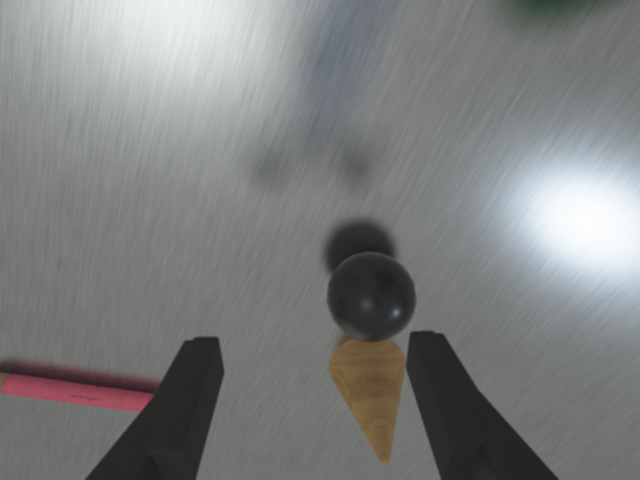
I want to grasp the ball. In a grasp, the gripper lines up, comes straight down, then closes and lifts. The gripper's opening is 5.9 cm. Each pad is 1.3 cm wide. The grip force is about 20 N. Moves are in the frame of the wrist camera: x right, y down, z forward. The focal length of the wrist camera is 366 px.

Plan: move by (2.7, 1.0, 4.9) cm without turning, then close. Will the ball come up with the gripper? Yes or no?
No

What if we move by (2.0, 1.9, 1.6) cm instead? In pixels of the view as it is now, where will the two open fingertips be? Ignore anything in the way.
(289, 392) and (451, 388)

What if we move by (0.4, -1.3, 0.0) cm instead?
(235, 315) and (419, 310)

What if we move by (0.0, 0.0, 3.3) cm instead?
(244, 329) and (387, 325)

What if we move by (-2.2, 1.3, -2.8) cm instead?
(99, 446) and (343, 438)

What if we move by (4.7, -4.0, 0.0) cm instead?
(371, 228) and (555, 224)

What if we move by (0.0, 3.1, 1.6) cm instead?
(234, 427) and (396, 422)

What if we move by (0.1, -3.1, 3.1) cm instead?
(246, 253) and (392, 250)
